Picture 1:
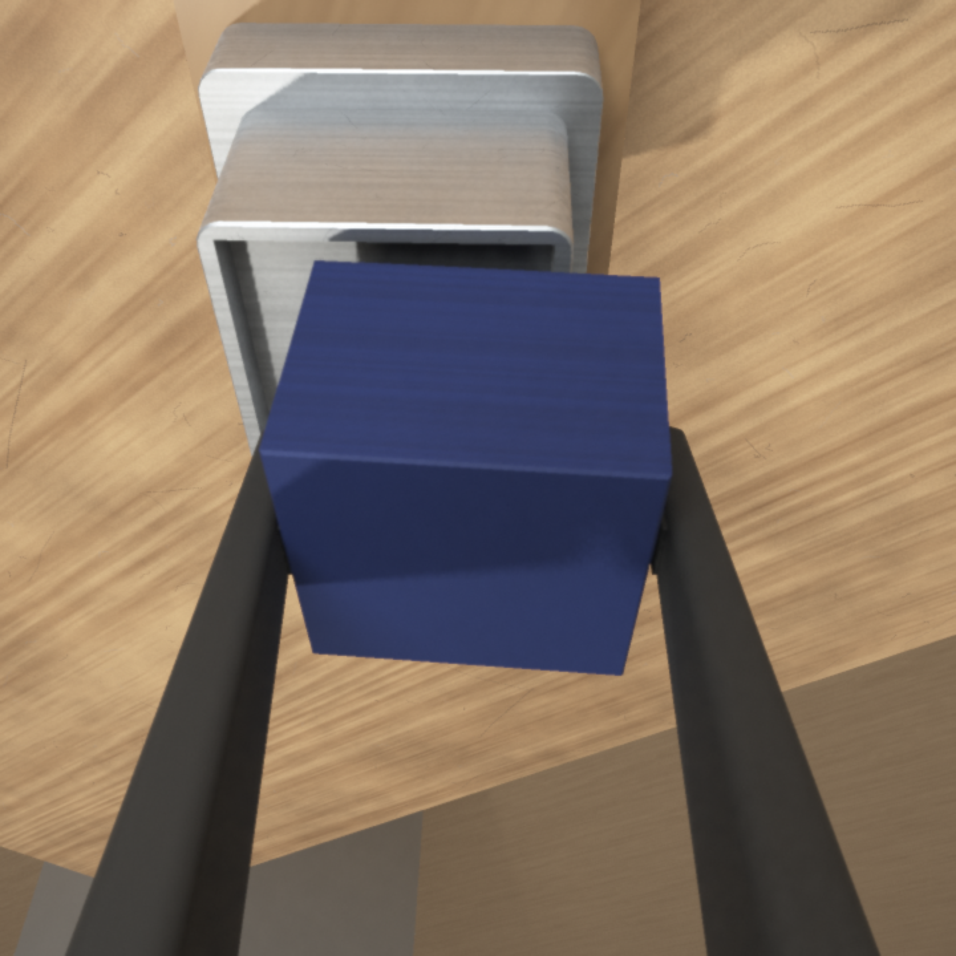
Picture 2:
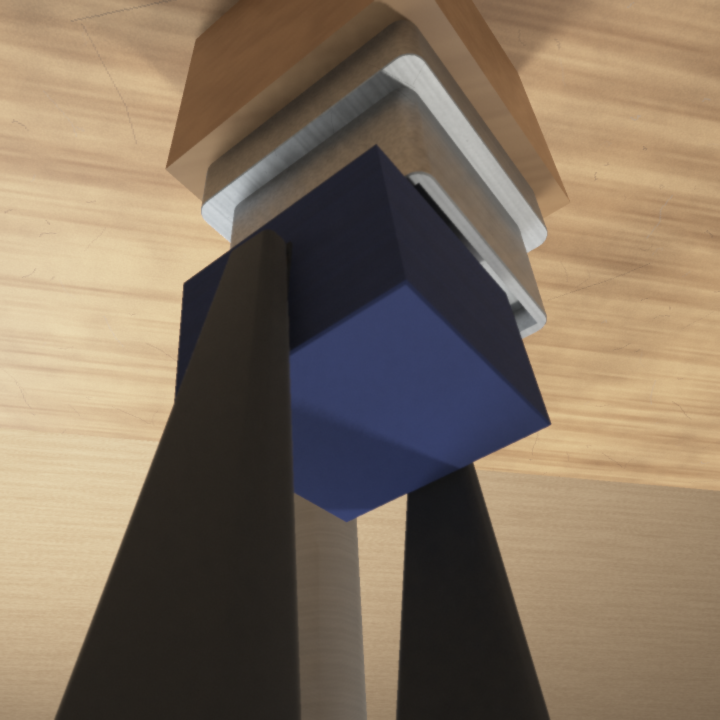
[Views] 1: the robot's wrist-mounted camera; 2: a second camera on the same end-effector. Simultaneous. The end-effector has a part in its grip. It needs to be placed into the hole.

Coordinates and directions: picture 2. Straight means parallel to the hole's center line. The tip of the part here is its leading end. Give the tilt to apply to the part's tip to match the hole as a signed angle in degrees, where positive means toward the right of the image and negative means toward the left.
+3.3°

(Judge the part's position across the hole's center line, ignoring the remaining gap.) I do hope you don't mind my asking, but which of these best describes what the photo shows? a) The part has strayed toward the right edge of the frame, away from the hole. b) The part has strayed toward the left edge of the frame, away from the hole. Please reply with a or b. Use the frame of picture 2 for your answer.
b

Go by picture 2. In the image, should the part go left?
No

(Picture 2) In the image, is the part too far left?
Yes

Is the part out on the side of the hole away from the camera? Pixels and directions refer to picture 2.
No

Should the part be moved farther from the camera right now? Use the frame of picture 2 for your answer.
Yes
